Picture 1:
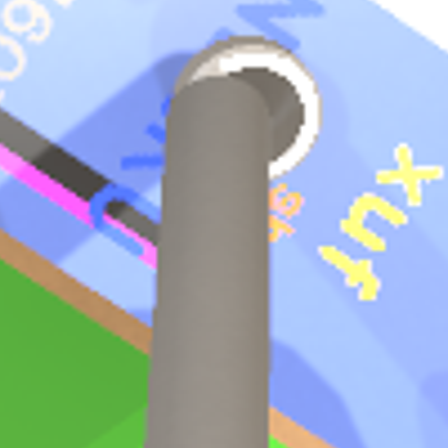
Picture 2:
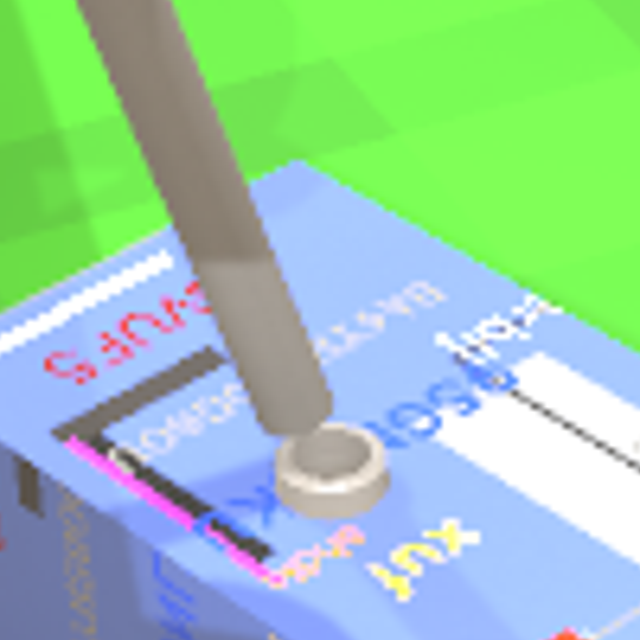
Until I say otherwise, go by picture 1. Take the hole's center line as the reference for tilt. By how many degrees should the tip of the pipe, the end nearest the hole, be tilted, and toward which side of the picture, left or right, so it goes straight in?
10° to the left
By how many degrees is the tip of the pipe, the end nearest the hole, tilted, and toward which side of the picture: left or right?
10° to the right
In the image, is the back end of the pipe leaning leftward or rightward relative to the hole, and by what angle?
Leftward, 10°
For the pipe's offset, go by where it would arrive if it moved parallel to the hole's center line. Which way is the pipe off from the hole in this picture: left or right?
left
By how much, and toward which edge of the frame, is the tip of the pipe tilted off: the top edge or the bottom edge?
13° toward the top edge
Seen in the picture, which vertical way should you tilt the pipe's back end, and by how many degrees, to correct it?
Up, 13°
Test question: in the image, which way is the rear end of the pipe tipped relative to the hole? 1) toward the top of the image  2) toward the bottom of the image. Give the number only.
2
